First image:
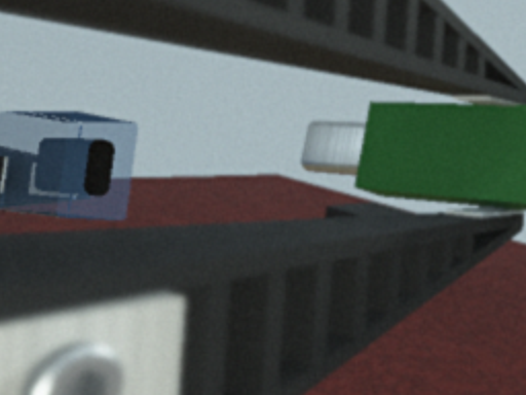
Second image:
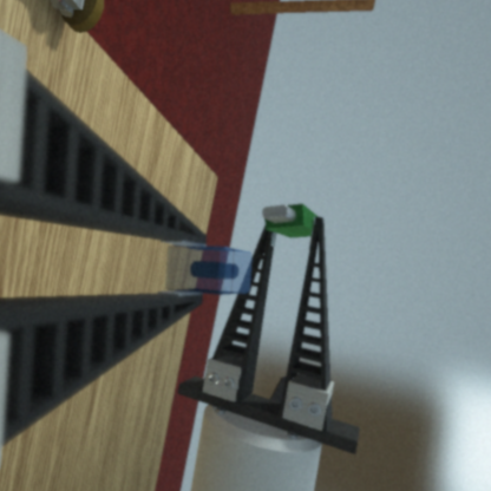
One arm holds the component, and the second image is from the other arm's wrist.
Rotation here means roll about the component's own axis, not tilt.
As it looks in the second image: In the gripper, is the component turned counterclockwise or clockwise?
Counterclockwise

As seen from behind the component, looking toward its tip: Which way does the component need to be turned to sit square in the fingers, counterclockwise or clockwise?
Counterclockwise
